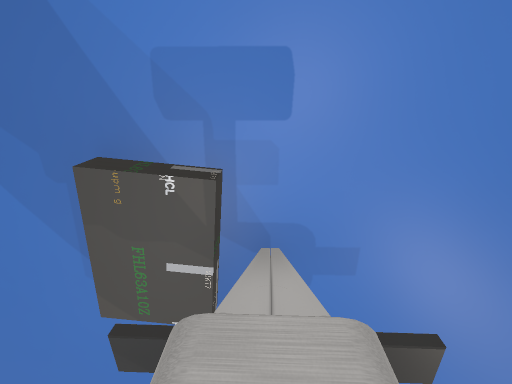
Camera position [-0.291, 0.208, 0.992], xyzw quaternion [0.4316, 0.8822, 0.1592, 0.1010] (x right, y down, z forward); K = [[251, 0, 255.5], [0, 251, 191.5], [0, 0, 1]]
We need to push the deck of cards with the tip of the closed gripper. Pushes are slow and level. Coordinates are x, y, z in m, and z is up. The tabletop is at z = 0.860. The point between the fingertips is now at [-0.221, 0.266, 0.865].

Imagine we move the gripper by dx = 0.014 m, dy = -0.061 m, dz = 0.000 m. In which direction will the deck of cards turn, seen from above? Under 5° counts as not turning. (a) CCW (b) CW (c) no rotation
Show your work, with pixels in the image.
The push goes from [270, 255] to [171, 215].
In the image, it goes mostly left.
The center of mass is at [158, 247]. Projected to the push's height, it's at [160, 243].
The push's line passes above the center of mass.
Pushing left, above the center of mass, turns it counterclockwise.
Answer: a
